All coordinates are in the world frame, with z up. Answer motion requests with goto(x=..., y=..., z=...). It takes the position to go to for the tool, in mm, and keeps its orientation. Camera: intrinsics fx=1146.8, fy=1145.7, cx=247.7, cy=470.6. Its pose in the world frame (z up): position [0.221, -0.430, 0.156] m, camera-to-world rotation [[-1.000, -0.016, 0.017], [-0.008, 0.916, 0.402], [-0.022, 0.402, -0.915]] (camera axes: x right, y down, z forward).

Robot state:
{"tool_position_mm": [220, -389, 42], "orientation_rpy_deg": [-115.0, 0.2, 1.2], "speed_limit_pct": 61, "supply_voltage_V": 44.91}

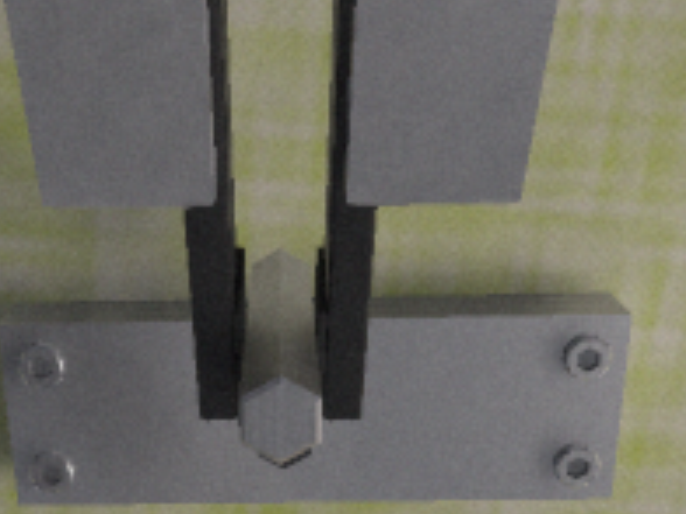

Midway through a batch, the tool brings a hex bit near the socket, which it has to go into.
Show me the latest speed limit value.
61%
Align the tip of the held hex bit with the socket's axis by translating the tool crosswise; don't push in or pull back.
goto(x=219, y=-366, z=42)
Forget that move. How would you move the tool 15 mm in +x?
goto(x=235, y=-389, z=42)
